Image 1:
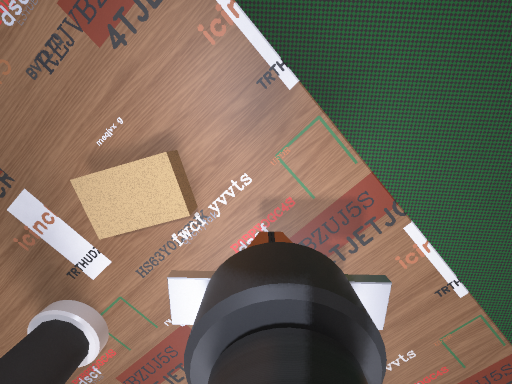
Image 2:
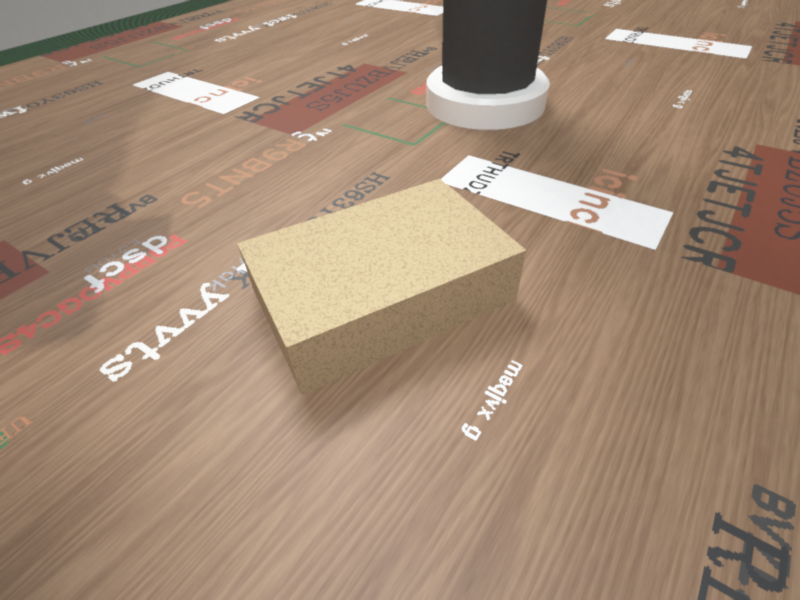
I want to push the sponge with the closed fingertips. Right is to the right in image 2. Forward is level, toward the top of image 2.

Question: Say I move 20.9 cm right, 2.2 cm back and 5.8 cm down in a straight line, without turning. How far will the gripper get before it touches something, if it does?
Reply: All the way
